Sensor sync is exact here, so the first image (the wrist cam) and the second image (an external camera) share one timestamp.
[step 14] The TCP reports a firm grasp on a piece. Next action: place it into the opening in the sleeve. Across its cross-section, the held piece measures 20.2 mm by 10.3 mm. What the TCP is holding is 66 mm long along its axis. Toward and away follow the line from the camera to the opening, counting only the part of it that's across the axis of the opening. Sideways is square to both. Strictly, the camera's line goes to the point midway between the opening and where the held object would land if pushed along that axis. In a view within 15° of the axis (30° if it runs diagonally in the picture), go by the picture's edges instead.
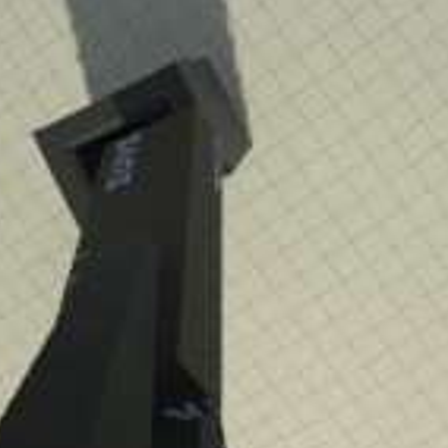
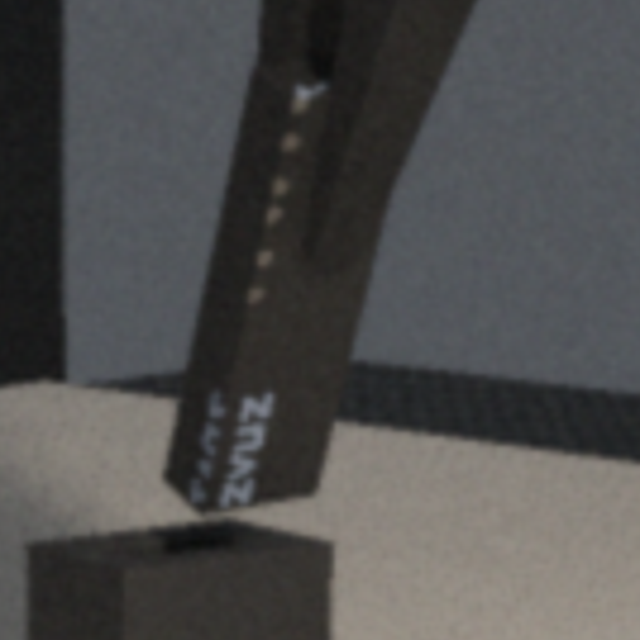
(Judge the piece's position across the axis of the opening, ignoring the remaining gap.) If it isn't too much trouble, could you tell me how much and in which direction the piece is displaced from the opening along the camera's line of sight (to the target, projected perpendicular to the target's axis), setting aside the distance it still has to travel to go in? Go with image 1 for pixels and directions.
9.4 mm toward the camera
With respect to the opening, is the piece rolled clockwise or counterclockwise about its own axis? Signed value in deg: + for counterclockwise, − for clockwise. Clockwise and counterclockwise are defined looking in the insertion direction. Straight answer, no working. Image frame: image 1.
0
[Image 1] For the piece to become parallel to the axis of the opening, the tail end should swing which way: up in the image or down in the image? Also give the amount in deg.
Up, 23 degrees
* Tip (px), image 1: (163,144)
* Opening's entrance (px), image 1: (128,153)
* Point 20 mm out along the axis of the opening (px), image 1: (98,169)
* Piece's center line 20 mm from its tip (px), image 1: (155,202)
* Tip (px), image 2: (238,489)
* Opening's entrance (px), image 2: (178,542)
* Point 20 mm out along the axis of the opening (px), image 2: (178,404)
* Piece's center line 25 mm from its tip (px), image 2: (274,338)
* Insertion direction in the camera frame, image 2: [0.03, 0.97, 0.23]
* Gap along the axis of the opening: 7.0 mm
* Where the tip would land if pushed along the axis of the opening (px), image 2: (238,536)
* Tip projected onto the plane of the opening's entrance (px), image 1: (171,140)
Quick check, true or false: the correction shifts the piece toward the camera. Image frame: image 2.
True
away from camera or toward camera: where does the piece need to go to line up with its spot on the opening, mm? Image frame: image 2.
toward camera, 4.4 mm
